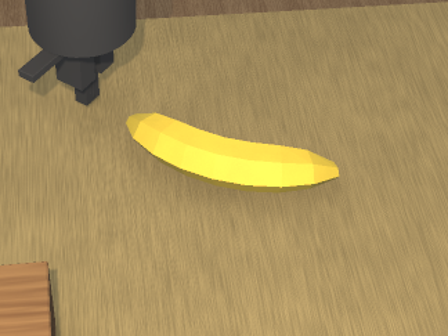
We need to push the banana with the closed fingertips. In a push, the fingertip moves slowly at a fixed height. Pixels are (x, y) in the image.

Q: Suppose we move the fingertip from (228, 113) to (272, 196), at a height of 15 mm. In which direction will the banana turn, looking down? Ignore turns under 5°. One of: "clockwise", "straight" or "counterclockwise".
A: clockwise
